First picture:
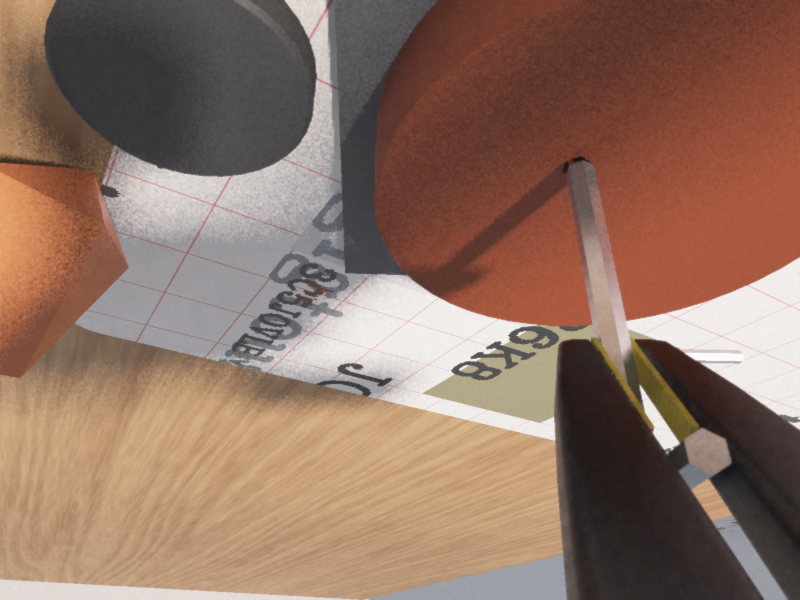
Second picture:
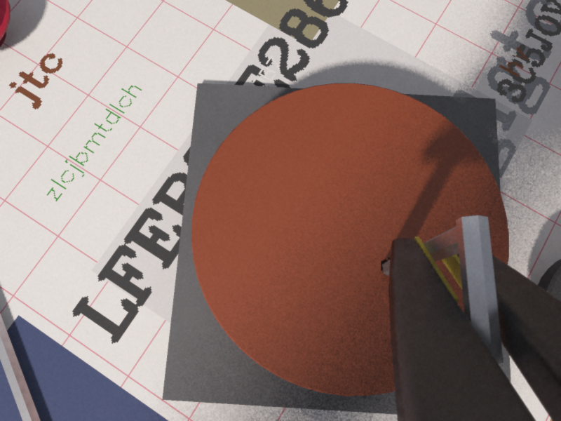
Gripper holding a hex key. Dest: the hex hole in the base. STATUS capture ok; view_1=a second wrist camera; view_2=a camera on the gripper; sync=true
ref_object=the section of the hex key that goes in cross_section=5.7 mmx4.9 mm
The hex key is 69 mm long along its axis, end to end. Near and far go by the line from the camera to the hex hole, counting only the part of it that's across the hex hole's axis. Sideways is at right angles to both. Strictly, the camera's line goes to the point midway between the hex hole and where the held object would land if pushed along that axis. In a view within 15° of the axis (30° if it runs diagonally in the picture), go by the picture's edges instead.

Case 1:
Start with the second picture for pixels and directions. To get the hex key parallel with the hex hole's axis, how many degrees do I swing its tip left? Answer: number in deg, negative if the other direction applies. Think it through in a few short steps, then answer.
Tip at x=389, y=268
50 mm back along its center line: x=442, y=246
If it were straight, that would be at x=442, y=246
The difference has a component of 0.0 px right
At about 4.44 px/mm, that's 0.0 / 4.44 = 0.0 mm
Its rear end leans asin(0.0 / 50) = 0° that way
Answer: 0
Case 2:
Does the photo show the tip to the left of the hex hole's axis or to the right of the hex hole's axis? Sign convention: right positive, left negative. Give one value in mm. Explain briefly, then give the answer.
Tip at x=389, y=268, hex hole at x=388, y=265
Gap along the axis ≈ 1.6 mm
Pushed straight in, it lands at x=388, y=269
Its miss has a component of 0.4 px left
Scale that way ≈ 2.94 px/mm
Offset = 0.4 / 2.94 = 0.1 mm
Answer: -0.1
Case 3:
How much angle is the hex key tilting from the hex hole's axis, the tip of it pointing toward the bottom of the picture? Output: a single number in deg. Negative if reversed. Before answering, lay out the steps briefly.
Tip at x=389, y=268
50 mm back along its center line: x=442, y=246
If it were straight, that would be at x=442, y=246
The difference has a component of 0.0 px toward the bottom of the picture
At about 4.42 px/mm, that's 0.0 / 4.42 = 0.0 mm
Its rear end leans asin(0.0 / 50) = 0° that way
Answer: 0
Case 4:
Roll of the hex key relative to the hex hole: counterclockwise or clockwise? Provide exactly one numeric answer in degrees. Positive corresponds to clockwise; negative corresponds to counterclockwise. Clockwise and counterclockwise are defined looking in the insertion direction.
-3
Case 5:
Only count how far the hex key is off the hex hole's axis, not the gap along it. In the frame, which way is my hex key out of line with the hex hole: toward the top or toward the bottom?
bottom
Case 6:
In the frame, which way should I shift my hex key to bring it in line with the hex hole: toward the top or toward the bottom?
top
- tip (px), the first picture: x=579, y=168
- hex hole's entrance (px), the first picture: x=576, y=166
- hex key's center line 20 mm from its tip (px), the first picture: x=594, y=248
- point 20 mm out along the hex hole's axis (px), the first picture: x=591, y=245
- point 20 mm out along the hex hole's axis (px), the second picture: x=404, y=258
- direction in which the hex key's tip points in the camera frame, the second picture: [0.00, 0.22, 0.97]
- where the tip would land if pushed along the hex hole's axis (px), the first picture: x=578, y=163
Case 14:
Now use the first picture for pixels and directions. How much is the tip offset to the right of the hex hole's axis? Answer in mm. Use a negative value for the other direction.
+0.5
